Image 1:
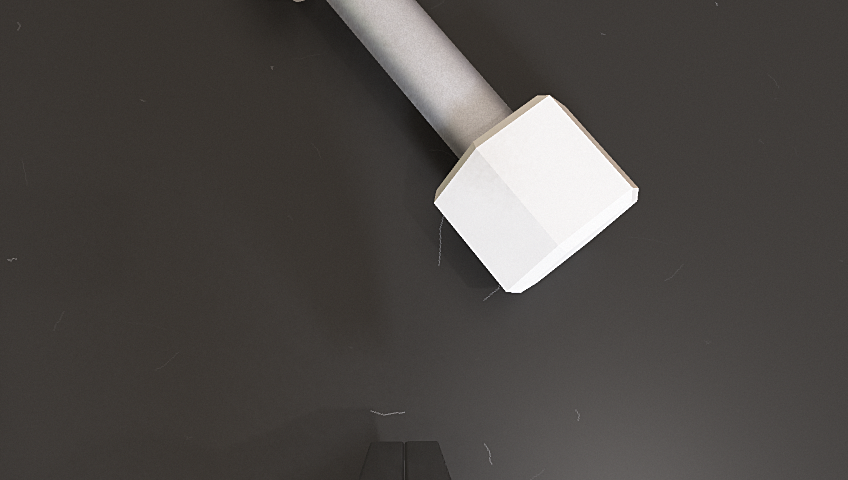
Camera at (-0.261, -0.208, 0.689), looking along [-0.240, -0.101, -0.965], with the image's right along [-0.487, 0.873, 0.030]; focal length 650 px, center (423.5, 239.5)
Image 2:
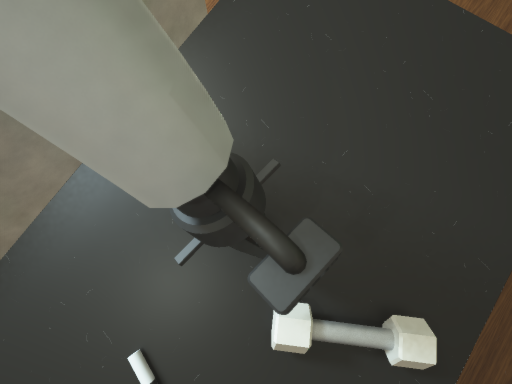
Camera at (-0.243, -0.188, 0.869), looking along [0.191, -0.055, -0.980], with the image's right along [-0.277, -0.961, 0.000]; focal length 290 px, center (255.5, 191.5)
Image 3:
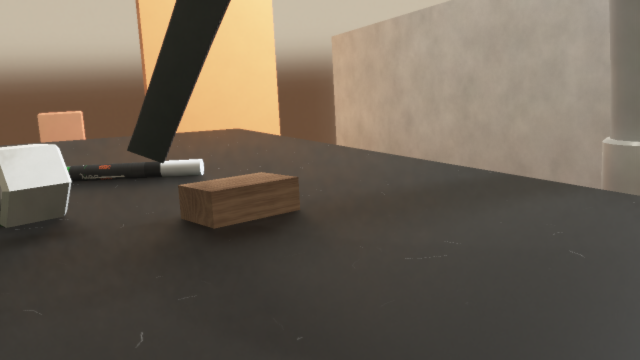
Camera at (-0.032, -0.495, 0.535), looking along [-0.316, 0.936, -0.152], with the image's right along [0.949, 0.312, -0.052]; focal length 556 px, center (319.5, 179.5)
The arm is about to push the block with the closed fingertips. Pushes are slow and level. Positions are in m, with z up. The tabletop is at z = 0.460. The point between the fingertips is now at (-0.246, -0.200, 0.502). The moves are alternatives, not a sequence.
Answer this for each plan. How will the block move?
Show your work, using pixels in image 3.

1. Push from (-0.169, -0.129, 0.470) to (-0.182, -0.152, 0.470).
Center of mass: (240, 197)
Path: (302, 186) to (273, 192)
The line of the push goes through the center of mass.
That leaves almost no lever to turn it.
Answer: It slides along with almost no turn.

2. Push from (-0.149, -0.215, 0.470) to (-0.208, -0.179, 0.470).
Center of mass: (240, 197)
Path: (284, 213) to (220, 199)
Looking along the push, its line passes 0.010 m left of the center of mass.
Pushing on the left turns it clockwise.
Answer: It slides, and turns clockwise by about 25° (seen from above).

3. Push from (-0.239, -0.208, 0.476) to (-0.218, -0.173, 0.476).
Center of mass: (240, 197)
Path: (152, 199) to (210, 189)
Looking along the push, its line passes 0.020 m left of the center of mass.
Pushing on the left turns it clockwise.
Answer: It slides, and turns clockwise by about 35° (seen from above).
